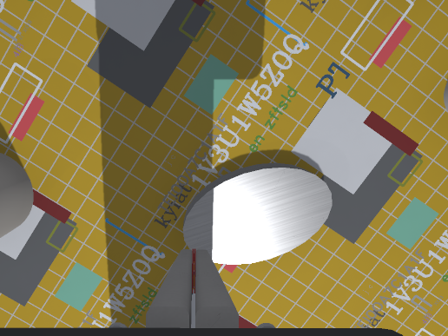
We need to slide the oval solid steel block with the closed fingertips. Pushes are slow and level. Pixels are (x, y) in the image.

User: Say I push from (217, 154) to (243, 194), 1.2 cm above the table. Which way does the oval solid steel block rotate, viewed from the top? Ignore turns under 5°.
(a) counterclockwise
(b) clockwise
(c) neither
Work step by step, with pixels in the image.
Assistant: In the image, it goes mostly down.
The center of mass is at (254, 212).
The push's line passes through the center of mass.
Pushing down, through the center of mass, slides it with almost no turn.
Answer: c
